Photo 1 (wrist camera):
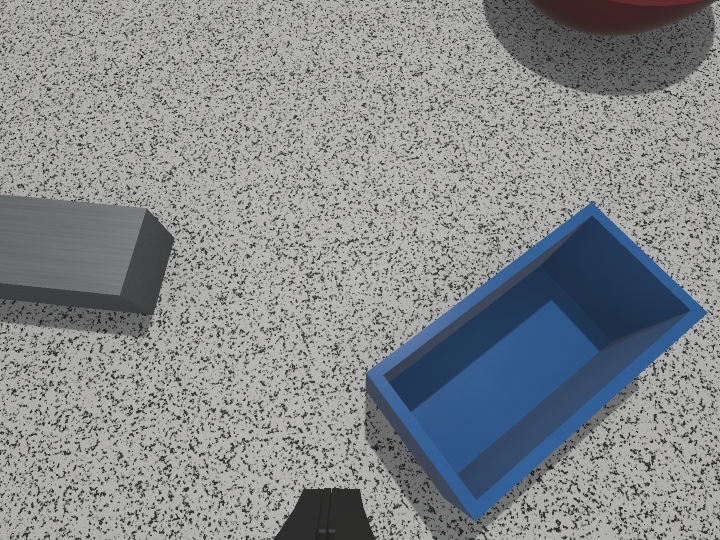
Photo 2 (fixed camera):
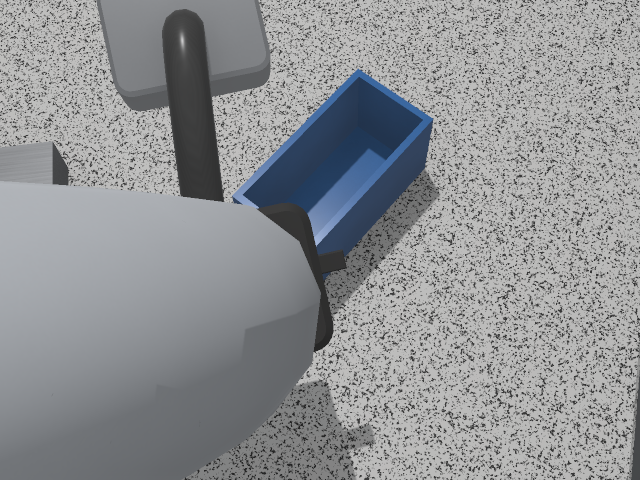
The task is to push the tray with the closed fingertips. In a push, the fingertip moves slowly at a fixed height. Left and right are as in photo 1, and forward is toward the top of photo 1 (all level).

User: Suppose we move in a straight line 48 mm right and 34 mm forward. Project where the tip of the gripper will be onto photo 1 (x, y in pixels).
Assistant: [473, 393]

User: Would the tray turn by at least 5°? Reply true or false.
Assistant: false
